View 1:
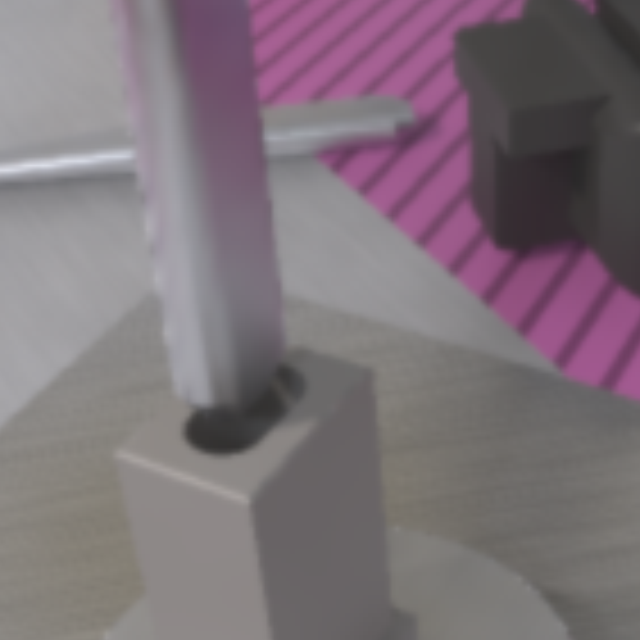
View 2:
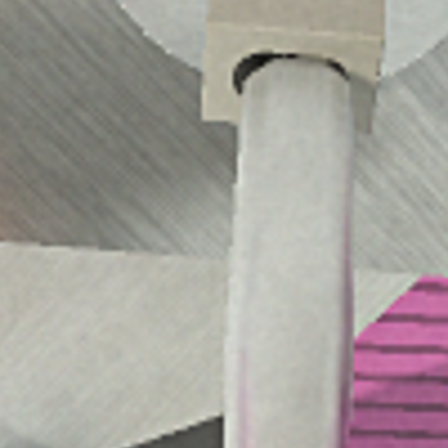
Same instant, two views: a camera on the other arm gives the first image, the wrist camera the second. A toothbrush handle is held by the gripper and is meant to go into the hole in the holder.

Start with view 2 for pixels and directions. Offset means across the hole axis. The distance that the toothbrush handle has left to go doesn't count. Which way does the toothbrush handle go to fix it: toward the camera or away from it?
Away from the camera, 1.6 mm.
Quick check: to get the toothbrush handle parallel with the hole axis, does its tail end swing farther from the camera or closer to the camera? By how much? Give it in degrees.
0°
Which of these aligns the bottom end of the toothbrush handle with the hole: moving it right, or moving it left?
Left
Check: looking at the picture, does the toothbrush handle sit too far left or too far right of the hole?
Too far right
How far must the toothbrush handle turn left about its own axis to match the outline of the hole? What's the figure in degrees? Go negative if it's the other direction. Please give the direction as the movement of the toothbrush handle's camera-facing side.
0
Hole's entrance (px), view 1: [245, 407]
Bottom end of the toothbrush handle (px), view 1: [236, 396]
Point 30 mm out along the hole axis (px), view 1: [206, 128]
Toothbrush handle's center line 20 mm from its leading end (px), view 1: [210, 218]
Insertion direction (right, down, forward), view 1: [0.05, 0.71, 0.70]
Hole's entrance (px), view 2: [291, 81]
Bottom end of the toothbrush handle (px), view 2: [299, 72]
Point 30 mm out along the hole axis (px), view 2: [284, 252]
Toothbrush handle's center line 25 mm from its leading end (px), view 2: [294, 212]
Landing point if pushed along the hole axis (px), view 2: [299, 71]
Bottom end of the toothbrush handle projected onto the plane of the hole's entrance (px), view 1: [236, 397]
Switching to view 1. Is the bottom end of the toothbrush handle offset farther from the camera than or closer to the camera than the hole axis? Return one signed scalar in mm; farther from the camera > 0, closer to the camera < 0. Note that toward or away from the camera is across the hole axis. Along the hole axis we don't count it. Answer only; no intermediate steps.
+1.7
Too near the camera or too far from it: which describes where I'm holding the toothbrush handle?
Too far from it.
